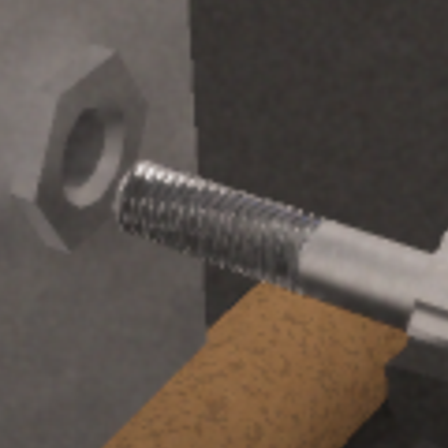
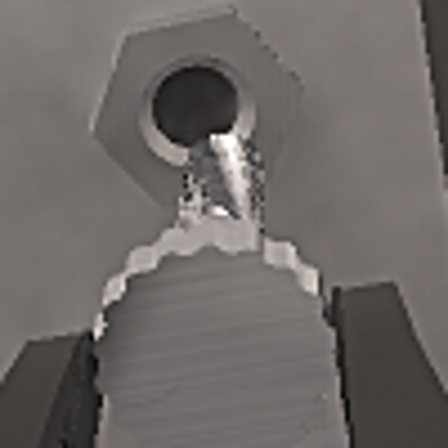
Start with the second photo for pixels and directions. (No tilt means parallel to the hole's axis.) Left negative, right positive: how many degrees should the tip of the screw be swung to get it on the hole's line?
-6.5°
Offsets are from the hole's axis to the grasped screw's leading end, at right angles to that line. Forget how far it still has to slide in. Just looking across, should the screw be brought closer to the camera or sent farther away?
closer
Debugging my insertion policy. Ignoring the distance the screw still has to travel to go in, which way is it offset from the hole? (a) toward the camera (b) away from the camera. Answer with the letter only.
b
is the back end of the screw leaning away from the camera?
no
